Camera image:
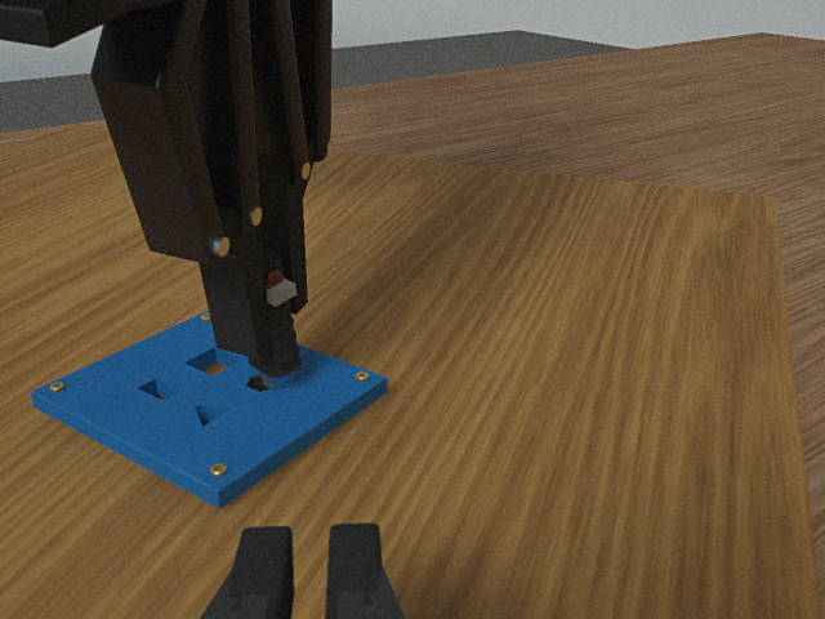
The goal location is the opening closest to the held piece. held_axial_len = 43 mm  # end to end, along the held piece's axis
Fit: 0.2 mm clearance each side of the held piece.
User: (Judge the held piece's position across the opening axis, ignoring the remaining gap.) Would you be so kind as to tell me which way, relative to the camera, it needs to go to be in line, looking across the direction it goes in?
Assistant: Away from the camera

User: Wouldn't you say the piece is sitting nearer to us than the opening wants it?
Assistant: Yes

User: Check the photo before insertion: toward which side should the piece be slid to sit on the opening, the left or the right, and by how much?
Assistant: The left, 4.5 mm

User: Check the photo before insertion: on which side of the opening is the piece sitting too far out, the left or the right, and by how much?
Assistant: The right, 4.5 mm

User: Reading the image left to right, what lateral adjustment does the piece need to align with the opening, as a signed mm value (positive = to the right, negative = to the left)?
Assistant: -4.5 mm

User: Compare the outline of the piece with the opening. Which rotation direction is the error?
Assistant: Clockwise

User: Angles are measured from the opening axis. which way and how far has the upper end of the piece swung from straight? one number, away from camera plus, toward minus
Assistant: -6°

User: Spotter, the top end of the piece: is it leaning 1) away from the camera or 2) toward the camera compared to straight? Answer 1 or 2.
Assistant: 2

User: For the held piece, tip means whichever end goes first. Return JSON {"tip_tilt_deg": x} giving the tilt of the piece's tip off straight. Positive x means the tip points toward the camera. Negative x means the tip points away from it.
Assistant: {"tip_tilt_deg": -6}

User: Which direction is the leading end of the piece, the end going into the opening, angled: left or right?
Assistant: right

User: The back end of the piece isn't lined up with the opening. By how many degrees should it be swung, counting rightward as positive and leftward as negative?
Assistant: +7°

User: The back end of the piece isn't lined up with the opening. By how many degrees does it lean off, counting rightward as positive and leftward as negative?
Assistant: -7°
